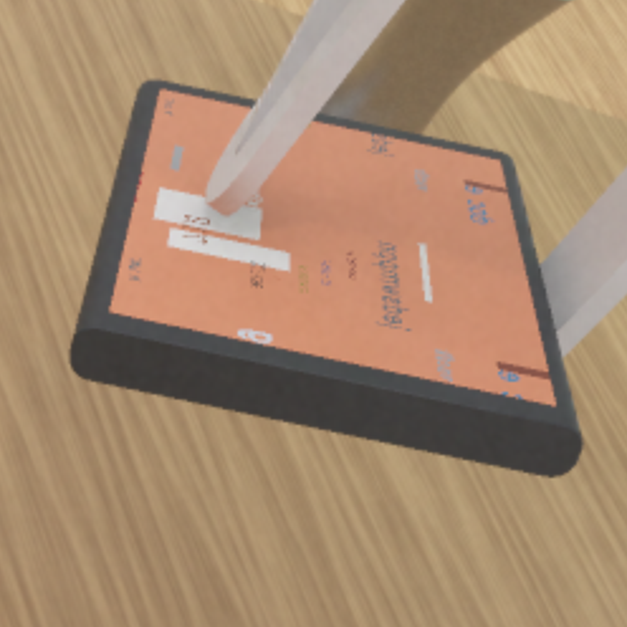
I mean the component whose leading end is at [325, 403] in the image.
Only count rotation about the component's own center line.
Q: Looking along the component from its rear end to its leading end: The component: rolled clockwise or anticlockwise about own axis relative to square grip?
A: Clockwise
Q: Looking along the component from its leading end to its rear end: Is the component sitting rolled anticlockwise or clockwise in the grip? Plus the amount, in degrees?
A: Anticlockwise, 23°
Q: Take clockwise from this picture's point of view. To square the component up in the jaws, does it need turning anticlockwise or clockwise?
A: Clockwise
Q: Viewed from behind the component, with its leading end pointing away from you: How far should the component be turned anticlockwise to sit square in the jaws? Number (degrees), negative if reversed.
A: +23
